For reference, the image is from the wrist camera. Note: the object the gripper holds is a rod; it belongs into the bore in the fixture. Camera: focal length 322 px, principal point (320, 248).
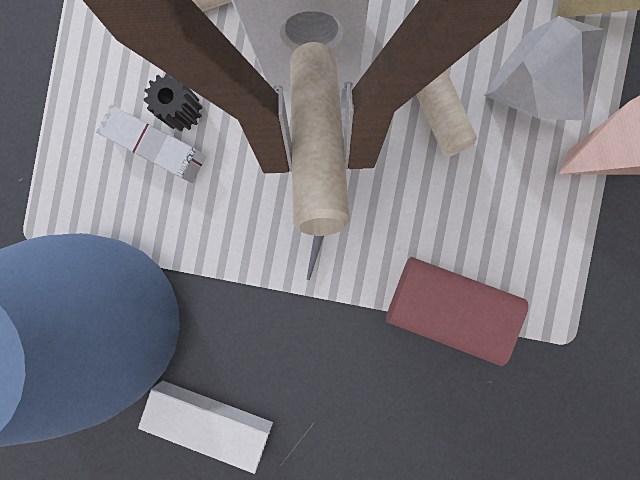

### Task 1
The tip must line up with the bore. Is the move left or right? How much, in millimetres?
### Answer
0 mm
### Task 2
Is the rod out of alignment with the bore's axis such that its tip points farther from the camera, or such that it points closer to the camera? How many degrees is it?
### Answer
farther, 19 deg
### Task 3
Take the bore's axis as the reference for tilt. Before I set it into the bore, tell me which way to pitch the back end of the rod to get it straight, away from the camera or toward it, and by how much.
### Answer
Away from the camera by 19°
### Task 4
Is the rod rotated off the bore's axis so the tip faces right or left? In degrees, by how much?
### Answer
left, 1 deg
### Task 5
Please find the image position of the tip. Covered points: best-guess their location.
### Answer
(313, 60)
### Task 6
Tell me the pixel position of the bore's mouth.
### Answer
(311, 34)
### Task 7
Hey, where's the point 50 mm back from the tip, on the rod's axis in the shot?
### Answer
(318, 167)
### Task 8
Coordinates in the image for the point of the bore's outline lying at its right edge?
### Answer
(338, 34)
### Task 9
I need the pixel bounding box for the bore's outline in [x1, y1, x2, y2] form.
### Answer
[284, 15, 338, 51]
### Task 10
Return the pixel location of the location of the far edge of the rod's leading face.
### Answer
(313, 75)
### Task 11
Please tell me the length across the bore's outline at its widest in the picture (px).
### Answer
53 px
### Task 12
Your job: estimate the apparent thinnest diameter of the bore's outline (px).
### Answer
36 px
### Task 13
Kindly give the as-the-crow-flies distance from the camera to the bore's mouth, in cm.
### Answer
15.5 cm
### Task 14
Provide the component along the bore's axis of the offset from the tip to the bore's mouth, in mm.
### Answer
10 mm
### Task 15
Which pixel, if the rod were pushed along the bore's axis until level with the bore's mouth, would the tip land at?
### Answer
(312, 35)
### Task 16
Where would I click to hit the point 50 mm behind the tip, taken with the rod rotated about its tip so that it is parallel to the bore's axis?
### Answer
(316, 184)
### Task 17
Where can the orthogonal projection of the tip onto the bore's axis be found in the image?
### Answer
(312, 60)
